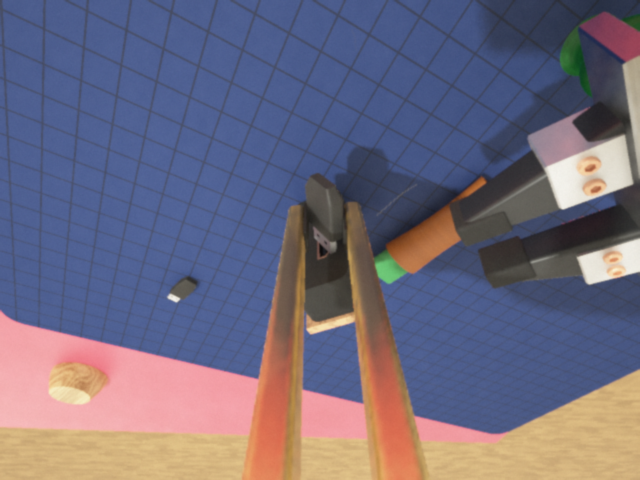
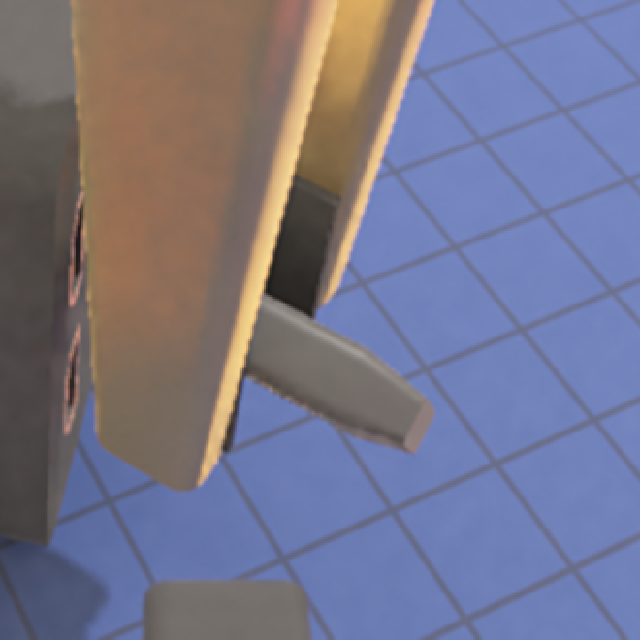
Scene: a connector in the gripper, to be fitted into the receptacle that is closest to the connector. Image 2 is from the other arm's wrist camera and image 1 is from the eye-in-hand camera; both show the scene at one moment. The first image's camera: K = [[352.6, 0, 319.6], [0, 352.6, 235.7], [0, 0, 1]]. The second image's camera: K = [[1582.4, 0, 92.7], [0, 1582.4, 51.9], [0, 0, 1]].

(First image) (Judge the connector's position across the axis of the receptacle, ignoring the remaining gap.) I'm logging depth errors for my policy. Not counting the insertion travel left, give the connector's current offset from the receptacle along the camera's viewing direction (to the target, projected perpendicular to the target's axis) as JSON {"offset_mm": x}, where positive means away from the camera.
{"offset_mm": -4.2}

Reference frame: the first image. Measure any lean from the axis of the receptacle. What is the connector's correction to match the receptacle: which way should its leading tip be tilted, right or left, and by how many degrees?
Right, 20 degrees

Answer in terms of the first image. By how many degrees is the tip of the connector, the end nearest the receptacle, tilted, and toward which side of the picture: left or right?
20° to the left

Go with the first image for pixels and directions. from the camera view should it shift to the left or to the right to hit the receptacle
to the left

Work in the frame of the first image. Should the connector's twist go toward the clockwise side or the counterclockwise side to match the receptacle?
clockwise

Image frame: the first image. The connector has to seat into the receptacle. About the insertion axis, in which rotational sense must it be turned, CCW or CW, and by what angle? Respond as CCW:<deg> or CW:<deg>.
CW:32

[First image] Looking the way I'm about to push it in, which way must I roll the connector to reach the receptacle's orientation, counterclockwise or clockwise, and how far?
Clockwise, 32°.
